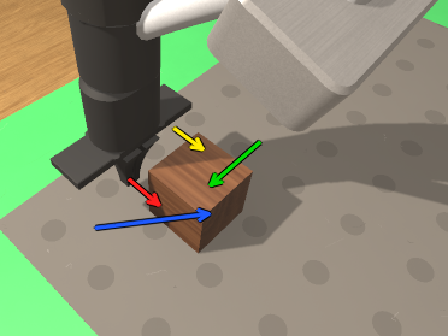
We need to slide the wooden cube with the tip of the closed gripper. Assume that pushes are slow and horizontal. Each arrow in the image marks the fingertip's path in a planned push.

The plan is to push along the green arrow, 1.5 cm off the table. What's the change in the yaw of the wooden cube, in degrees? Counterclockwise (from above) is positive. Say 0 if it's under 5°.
0
